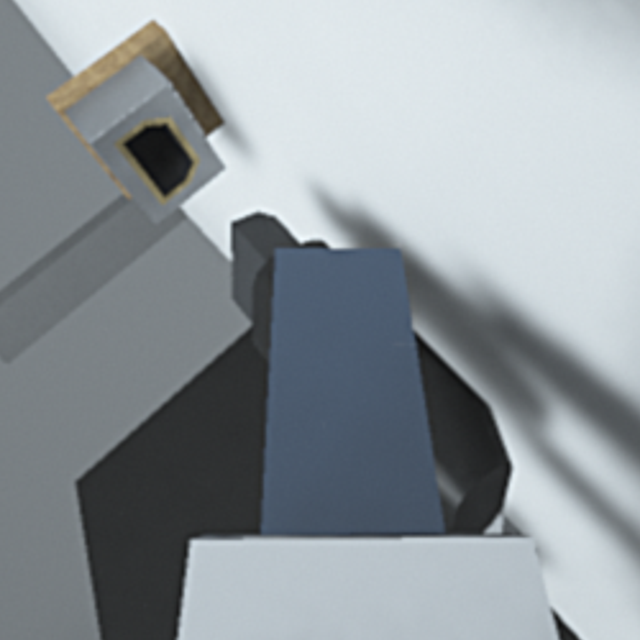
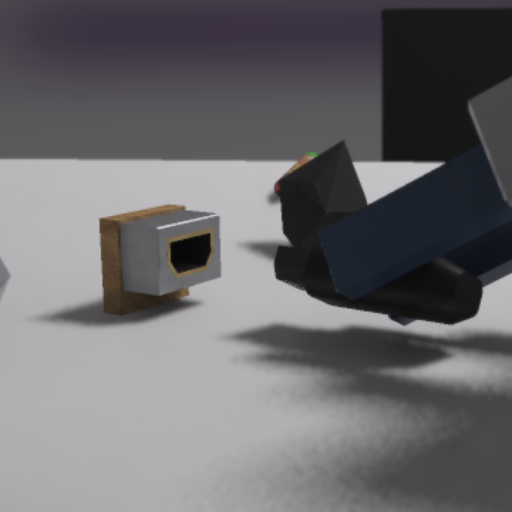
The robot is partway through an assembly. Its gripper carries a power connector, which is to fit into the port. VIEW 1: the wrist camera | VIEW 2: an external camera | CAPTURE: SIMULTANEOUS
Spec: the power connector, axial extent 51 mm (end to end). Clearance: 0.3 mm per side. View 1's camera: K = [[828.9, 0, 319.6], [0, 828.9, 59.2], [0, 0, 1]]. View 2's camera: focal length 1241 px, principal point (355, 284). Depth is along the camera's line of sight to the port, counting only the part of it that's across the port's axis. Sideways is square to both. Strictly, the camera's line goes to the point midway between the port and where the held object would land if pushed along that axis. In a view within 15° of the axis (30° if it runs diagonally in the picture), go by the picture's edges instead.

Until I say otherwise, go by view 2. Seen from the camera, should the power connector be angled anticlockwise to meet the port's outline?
Yes
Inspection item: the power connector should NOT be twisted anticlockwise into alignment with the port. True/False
False
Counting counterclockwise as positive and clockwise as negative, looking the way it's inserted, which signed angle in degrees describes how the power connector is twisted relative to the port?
-26°
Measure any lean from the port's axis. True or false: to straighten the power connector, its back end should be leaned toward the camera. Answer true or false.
false
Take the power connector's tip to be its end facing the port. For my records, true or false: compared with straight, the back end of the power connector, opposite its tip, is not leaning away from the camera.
True
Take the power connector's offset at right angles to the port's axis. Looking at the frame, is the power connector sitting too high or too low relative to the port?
Too low
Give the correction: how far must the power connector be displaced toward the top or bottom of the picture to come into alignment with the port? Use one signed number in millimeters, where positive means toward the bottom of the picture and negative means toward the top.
-1 mm
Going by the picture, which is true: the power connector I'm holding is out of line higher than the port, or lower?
lower
